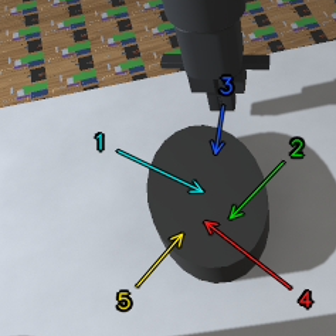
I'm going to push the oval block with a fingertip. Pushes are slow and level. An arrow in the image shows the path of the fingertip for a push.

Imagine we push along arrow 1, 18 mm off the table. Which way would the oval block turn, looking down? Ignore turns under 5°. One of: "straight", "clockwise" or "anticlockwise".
straight
